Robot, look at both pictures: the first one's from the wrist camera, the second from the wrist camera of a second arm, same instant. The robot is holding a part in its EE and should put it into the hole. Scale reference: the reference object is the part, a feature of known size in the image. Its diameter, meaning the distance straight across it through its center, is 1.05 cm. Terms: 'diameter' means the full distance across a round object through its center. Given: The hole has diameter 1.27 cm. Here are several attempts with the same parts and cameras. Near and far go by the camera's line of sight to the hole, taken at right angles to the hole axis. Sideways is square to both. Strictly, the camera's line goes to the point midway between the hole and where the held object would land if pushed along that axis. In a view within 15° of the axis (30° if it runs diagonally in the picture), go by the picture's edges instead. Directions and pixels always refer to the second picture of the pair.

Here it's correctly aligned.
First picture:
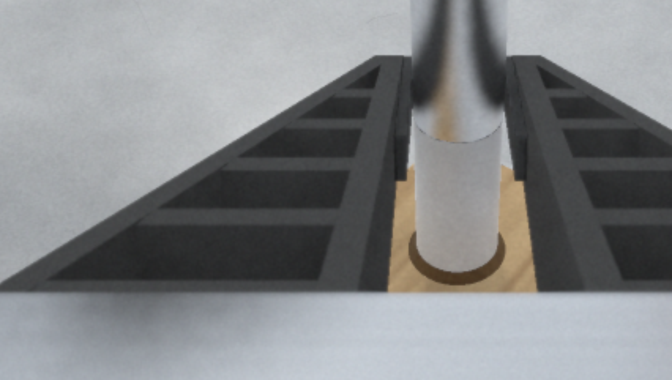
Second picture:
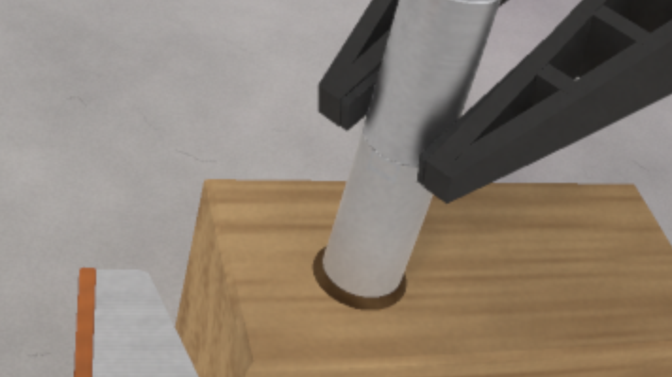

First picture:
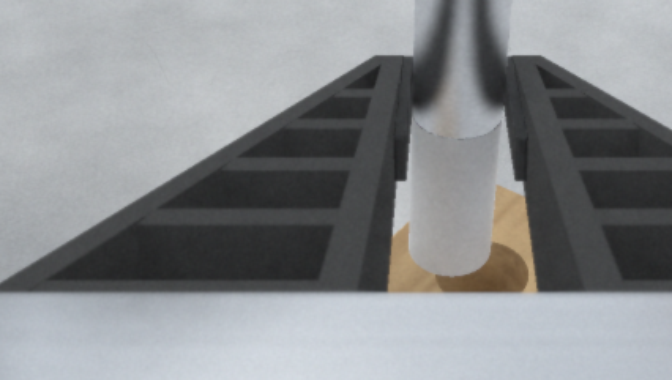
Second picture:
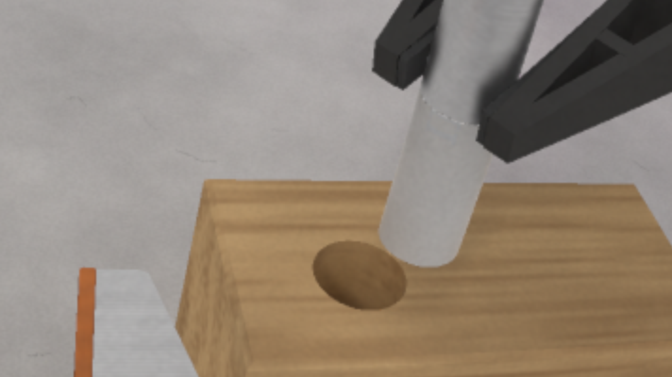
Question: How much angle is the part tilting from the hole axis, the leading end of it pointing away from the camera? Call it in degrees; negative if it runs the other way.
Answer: -1.1
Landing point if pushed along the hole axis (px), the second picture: (401, 282)
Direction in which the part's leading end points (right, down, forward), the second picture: [-0.09, 0.79, 0.61]
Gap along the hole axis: 7.7 mm

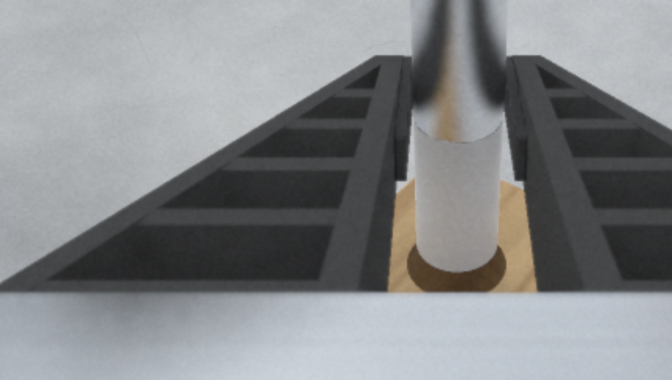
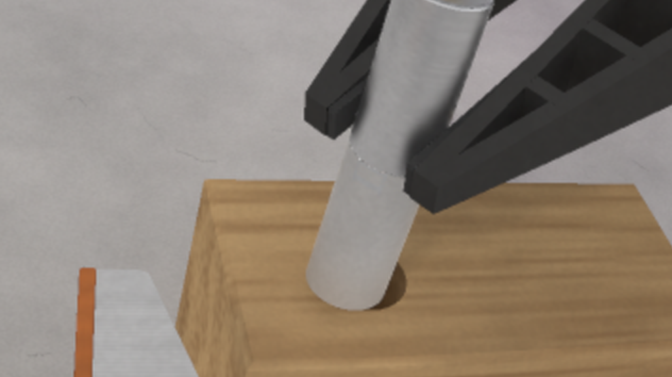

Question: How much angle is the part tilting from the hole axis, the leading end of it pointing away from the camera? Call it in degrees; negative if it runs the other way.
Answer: -2.0
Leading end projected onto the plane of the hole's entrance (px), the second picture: (344, 284)
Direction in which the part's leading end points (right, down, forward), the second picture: [-0.14, 0.78, 0.61]
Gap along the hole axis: 0.3 mm

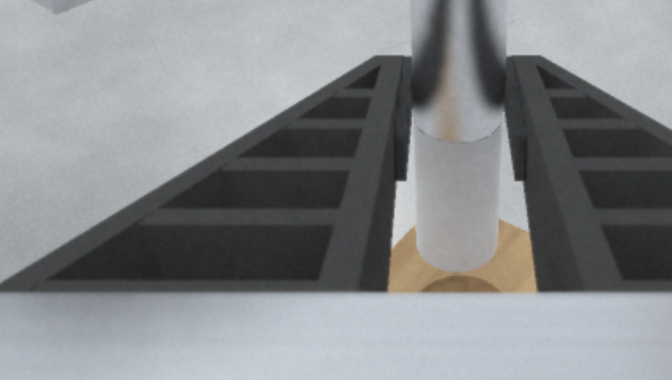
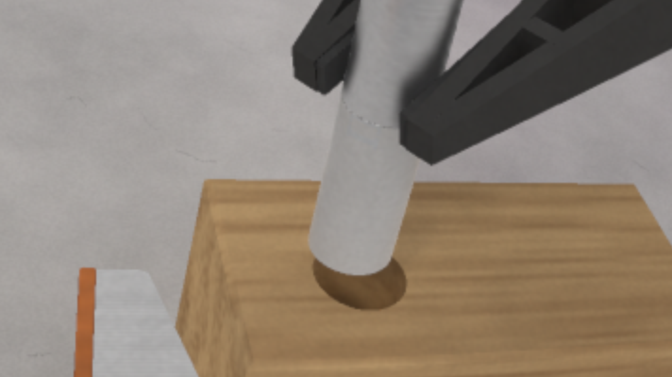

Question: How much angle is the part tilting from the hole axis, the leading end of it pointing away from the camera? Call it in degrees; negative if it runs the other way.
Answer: -1.1
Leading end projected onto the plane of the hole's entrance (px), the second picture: (335, 290)
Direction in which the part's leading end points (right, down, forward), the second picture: [-0.07, 0.79, 0.61]
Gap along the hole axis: 7.7 mm

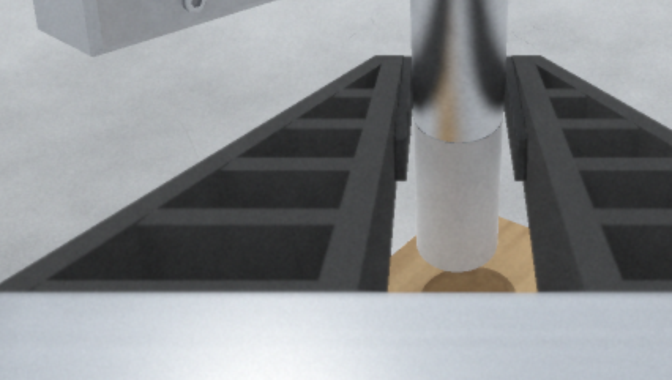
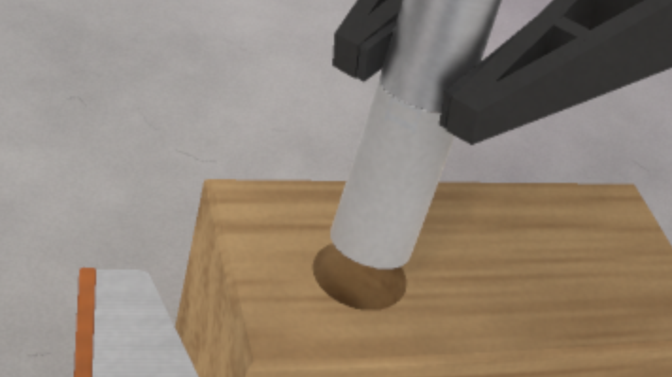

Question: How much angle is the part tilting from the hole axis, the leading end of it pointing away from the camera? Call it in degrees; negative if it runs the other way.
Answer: -9.9
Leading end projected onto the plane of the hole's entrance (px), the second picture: (355, 286)
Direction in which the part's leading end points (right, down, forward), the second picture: [-0.18, 0.85, 0.50]
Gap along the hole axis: 7.2 mm
